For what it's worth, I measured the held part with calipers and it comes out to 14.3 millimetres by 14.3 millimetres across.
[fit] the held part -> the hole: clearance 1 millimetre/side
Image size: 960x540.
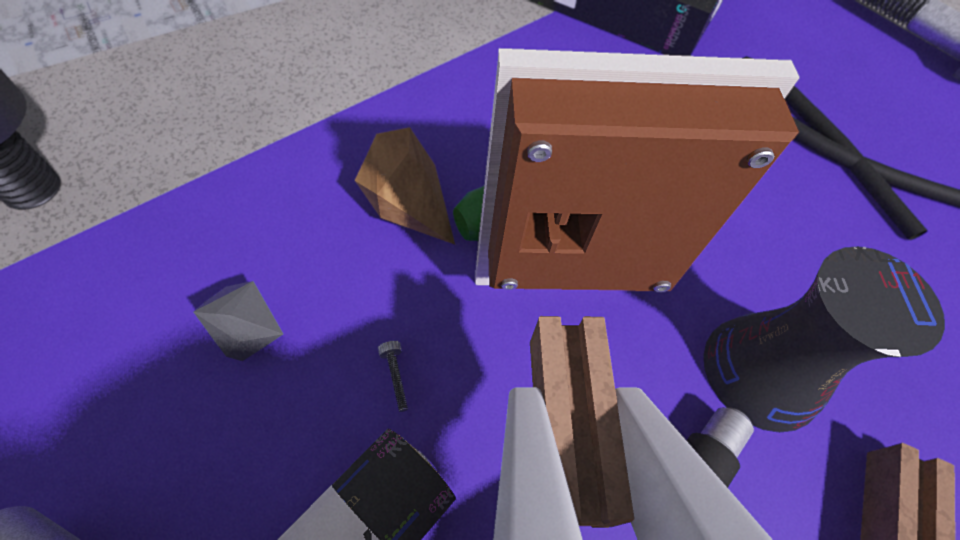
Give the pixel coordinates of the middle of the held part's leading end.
(564, 328)

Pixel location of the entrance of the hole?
(558, 234)

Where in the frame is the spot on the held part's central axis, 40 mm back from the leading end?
(585, 523)

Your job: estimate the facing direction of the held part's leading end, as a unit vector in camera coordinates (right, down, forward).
[-0.02, -0.87, 0.50]

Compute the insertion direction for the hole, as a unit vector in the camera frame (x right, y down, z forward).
[-0.02, -0.87, 0.50]

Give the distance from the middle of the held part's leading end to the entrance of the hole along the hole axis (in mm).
25.4 mm

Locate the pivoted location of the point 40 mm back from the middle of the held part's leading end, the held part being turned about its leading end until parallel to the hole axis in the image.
(585, 523)

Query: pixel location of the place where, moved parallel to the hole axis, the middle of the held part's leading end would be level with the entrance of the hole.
(555, 235)
